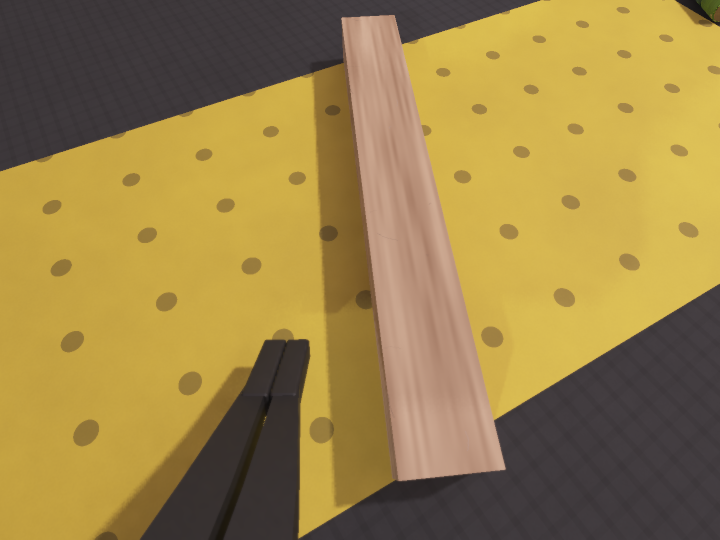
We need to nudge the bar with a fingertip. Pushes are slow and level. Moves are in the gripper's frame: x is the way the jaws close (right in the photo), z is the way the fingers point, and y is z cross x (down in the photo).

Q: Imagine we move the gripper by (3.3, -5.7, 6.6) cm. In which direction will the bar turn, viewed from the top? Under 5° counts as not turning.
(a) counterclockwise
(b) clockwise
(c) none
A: c
